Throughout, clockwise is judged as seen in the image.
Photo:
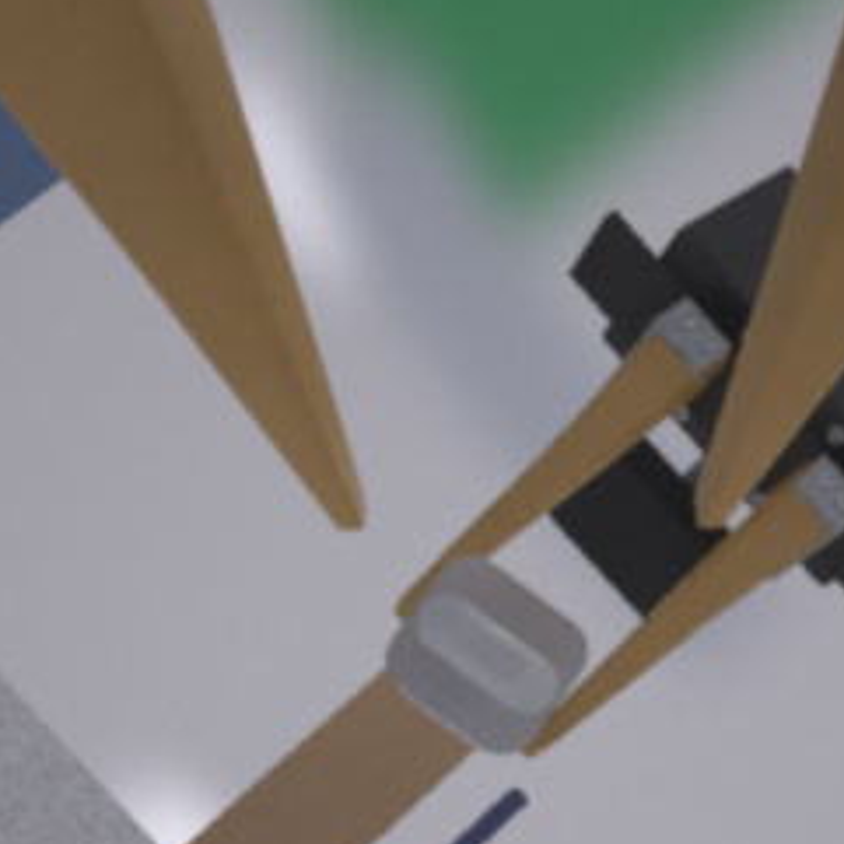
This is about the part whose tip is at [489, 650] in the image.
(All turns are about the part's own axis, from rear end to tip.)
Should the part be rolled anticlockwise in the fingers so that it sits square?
no
